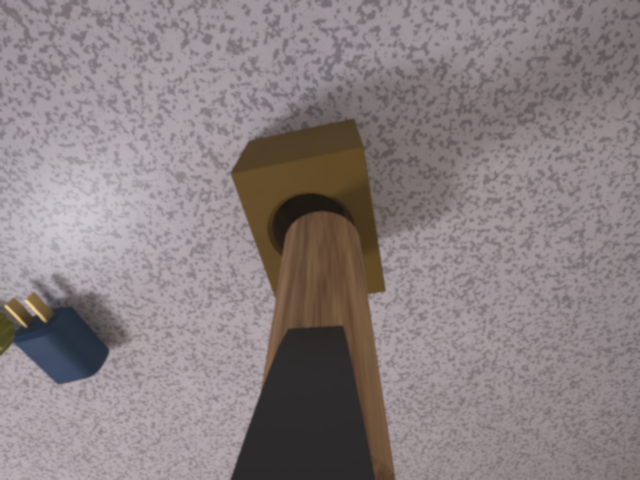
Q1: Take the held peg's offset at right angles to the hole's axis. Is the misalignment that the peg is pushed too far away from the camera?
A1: Yes
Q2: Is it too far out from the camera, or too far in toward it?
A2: Too far out from the camera, 3.9 mm.
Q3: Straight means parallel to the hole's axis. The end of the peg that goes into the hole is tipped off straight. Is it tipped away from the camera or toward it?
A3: toward
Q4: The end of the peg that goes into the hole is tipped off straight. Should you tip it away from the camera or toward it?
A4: away
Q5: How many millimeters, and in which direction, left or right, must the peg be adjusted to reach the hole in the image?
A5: 4.5 mm, left
